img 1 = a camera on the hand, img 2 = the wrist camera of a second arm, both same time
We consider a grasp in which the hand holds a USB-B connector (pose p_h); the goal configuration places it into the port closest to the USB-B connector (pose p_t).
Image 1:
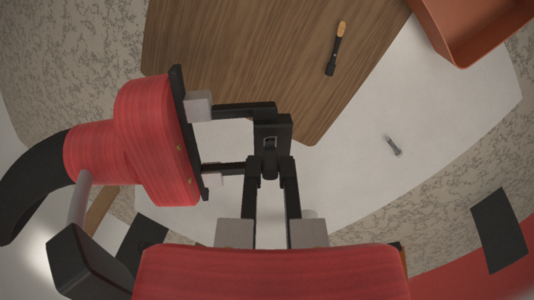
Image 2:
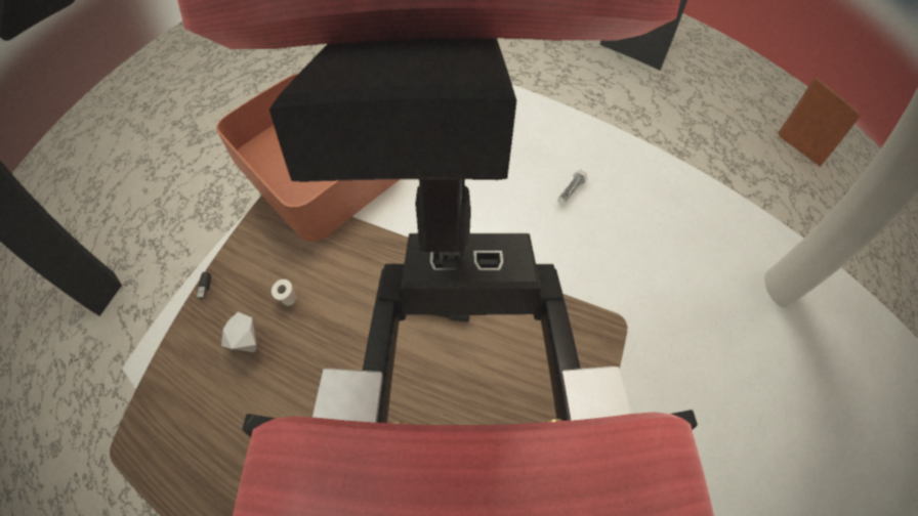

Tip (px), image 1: [269, 144]
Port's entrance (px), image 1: [270, 142]
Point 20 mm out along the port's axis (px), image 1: [272, 161]
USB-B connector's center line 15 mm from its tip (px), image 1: [270, 159]
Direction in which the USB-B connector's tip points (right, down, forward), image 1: [0.00, -0.67, 0.74]
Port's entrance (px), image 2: [444, 260]
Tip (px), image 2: [451, 259]
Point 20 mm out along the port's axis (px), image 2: [443, 214]
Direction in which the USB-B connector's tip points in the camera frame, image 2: [-0.02, 0.65, 0.76]
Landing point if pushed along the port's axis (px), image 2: [451, 260]
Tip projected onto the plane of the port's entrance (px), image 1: [269, 144]

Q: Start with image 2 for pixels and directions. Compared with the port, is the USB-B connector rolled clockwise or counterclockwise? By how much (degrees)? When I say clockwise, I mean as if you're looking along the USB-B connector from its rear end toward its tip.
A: 0°

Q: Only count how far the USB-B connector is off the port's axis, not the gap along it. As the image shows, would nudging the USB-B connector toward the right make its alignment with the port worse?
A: Yes

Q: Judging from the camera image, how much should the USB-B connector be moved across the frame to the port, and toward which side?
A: 2.3 mm toward the left

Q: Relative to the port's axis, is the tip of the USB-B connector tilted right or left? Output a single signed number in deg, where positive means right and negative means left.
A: -1

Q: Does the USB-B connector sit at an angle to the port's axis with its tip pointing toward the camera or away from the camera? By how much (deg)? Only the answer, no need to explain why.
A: Away, 5°
